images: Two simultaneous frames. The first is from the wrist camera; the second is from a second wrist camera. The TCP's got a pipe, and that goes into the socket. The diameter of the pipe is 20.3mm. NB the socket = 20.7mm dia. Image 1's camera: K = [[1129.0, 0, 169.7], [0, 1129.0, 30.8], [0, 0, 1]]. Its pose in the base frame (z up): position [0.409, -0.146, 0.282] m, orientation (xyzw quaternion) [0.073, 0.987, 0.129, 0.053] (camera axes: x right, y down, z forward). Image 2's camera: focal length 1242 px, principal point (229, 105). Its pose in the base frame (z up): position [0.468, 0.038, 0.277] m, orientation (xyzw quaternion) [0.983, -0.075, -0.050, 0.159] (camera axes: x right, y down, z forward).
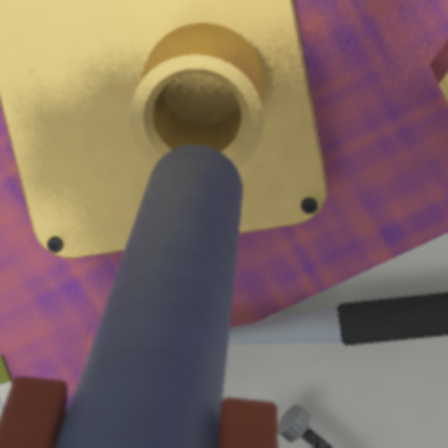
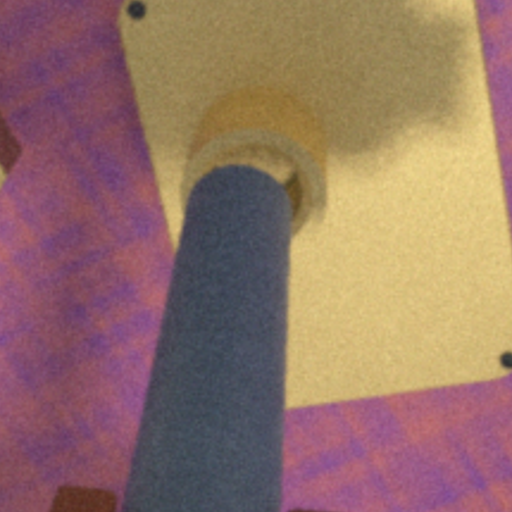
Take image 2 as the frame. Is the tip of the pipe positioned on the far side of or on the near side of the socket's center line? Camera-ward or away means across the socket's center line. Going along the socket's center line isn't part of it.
near side

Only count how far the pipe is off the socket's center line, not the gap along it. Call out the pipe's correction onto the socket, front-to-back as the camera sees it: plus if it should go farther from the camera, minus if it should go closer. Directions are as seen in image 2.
+6.9 mm

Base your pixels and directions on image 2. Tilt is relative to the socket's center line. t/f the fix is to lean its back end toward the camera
true
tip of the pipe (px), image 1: (195, 190)
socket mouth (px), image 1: (196, 119)
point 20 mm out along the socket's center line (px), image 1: (190, 150)
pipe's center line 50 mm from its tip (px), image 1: (173, 292)
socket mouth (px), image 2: (253, 198)
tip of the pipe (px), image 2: (238, 212)
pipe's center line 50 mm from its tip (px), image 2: (220, 360)
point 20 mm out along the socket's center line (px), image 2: (247, 238)
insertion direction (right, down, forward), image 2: [0.07, -0.32, 0.94]
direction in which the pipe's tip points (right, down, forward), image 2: [0.06, -0.37, 0.93]
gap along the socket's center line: 24.3 mm
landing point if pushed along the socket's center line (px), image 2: (246, 166)
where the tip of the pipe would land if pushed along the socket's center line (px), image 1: (202, 148)

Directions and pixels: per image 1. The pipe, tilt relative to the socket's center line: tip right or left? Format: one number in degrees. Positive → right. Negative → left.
1.1

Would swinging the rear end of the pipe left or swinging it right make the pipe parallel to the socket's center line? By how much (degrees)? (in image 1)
right, 1.1 degrees

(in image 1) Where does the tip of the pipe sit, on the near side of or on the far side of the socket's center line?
far side

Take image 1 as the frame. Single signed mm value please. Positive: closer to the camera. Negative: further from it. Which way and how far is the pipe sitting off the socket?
-6.9
